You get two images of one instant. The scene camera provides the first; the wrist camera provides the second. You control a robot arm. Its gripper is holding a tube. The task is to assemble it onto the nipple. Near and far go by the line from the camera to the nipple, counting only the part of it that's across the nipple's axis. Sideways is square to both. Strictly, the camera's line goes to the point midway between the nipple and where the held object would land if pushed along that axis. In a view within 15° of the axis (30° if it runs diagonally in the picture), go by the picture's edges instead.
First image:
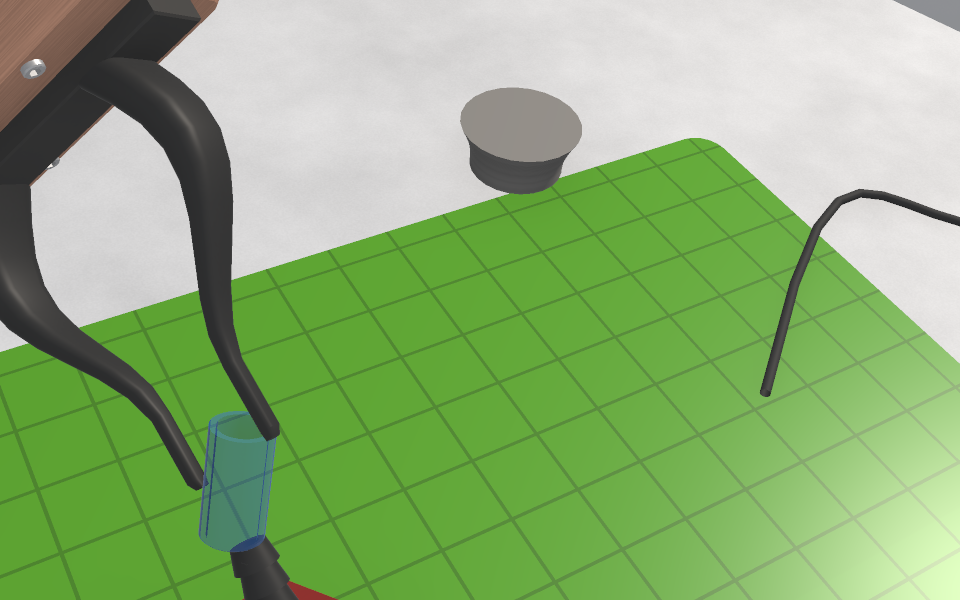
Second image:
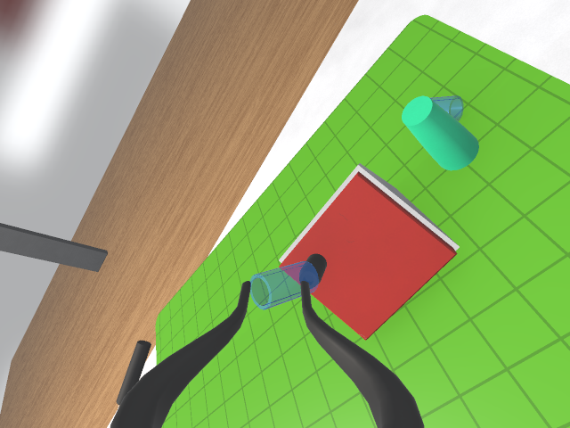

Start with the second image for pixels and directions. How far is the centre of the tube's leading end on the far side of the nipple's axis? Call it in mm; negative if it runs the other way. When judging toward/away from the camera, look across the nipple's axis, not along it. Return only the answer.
-3
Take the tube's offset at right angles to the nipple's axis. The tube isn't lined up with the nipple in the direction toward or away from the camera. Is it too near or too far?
Too near
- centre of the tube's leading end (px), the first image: [231, 534]
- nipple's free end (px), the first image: [247, 543]
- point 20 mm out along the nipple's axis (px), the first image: [212, 462]
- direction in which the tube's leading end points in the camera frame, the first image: [-0.17, 0.93, 0.34]
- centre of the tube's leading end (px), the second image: [307, 276]
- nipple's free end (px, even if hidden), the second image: [308, 280]
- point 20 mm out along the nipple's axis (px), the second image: [299, 298]
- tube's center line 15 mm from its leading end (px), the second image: [282, 284]
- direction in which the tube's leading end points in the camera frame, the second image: [0.75, -0.11, 0.65]
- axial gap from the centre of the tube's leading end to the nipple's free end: 4 mm
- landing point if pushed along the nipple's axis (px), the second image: [308, 273]
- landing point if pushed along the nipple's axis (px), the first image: [238, 550]
